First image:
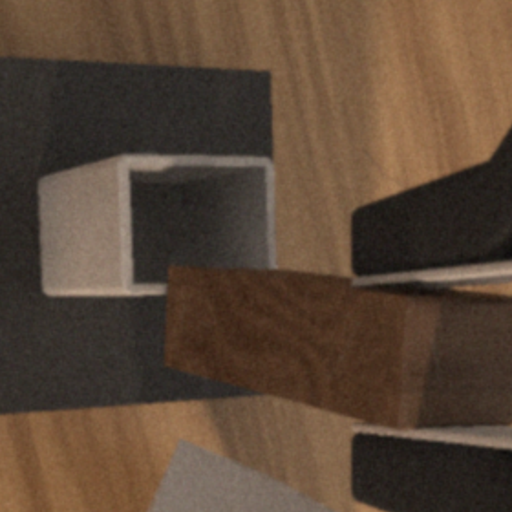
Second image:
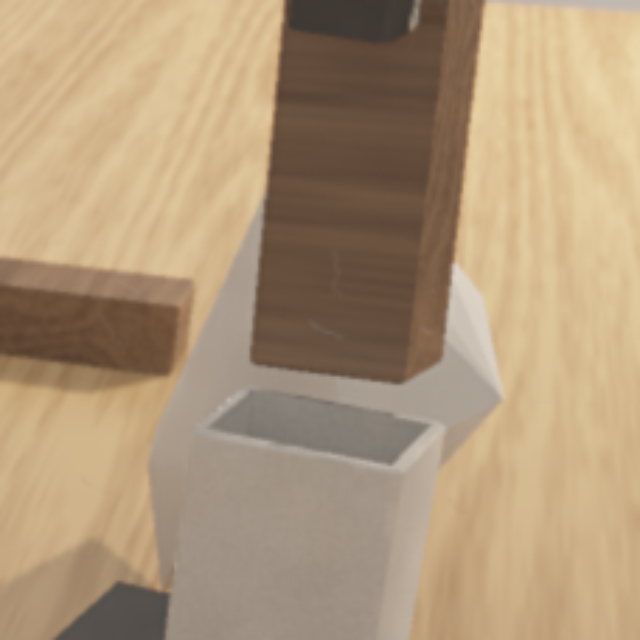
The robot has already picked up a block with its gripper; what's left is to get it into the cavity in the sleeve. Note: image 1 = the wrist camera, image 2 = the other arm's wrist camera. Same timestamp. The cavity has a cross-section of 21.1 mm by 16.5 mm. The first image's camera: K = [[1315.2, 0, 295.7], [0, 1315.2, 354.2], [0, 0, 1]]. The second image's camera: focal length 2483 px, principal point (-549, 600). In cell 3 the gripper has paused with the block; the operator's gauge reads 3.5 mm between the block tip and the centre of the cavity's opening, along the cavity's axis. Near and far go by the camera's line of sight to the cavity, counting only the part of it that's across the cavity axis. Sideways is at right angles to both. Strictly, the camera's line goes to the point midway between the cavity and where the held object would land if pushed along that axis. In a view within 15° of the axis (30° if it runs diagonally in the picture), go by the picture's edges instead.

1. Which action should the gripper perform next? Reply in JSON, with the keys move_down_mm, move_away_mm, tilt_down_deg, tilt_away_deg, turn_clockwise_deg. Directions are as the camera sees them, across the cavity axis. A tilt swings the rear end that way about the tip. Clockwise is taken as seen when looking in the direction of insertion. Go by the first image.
{"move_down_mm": -13.0, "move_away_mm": -1.2, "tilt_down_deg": -5, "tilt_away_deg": -4, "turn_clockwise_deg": -3}
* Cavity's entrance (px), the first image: (201, 224)
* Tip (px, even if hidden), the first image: (223, 316)
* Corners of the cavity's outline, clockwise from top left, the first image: (128, 164), (266, 166), (269, 280), (133, 284)
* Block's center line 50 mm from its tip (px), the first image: (443, 357)
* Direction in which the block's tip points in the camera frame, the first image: [-0.52, -0.11, 0.85]
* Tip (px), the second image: (345, 365)
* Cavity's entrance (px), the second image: (319, 426)
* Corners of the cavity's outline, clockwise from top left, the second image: (205, 428), (252, 389), (432, 423), (391, 466)
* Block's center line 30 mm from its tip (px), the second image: (372, 110)
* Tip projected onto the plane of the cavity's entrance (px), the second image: (340, 392)
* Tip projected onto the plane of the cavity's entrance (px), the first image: (213, 315)
